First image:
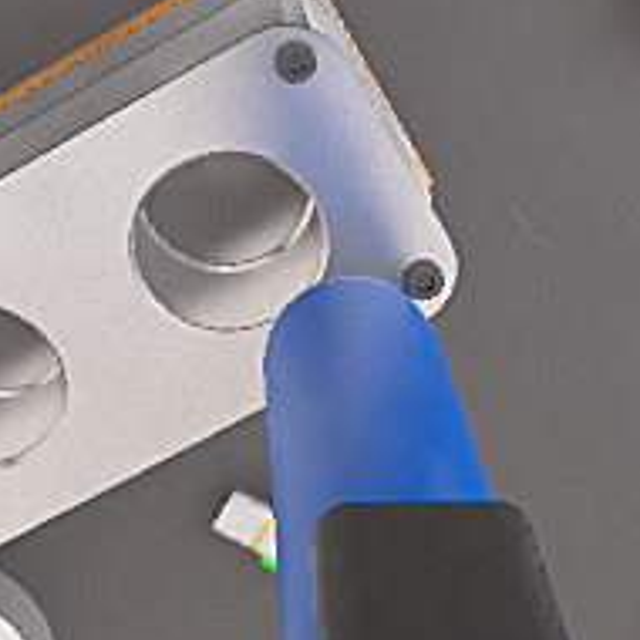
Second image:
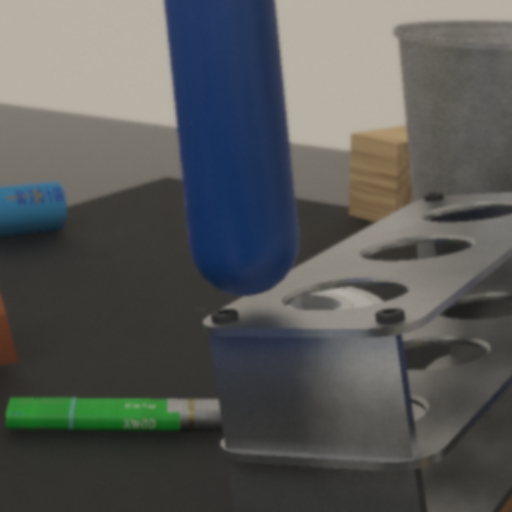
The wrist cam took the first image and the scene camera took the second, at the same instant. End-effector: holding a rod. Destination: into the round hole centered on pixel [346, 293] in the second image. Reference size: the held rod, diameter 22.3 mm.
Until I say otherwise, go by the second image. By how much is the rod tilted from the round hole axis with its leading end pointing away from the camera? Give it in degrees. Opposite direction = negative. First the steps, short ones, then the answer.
If it were straight, the rod would be seen about 78° from end-on
It's seen about 75° from end-on
Its rear end leans 78 - 75 = 3° nearer to the camera, so its leading end points further from the camera
So: 3
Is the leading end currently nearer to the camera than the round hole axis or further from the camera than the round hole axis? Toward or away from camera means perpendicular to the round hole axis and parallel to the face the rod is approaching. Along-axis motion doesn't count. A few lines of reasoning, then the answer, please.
The second image: leading end at [249, 293], round hole at [346, 293]
The first image: leading end at [345, 334], round hole at [228, 246]
Let g be the gap along the axis, d the offset away from the second image's camera, and s the offset to the right in the second image
s ≈ -19.2 mm
In the second image it looks 2.2 mm out along the axis: 0.97 g + 0.22 d + 0.01 s = 2.2
In the first image it looks 12.4 mm out along the axis: 0.35 g + 0.76 d - 0.54 s = 12.4
Solving: g = 2.1 mm, d = 1.7 mm
So: further
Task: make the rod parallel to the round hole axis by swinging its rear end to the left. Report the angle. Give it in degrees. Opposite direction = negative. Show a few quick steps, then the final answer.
Leading end at [249, 293]
50 mm back along its center line: [224, 47]
If it were straight, that would be at [214, 48]
The difference has a component of 10.1 px to the right
At about 4.97 px/mm, that's 10.1 / 4.97 = 2.0 mm
Its rear end leans asin(2.0 / 50) = 2° that way, so its leading end points to the left
So: 2
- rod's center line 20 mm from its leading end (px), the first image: [357, 392]
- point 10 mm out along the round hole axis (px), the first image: [229, 274]
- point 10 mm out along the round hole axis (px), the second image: [339, 243]
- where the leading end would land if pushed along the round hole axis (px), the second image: [251, 303]
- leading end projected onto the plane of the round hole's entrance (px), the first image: [343, 327]
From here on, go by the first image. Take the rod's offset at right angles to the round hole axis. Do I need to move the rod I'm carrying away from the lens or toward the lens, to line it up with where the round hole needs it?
I need to move it toward the lens.
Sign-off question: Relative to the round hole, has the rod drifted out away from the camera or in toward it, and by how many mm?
Out away from the camera, 13.7 mm
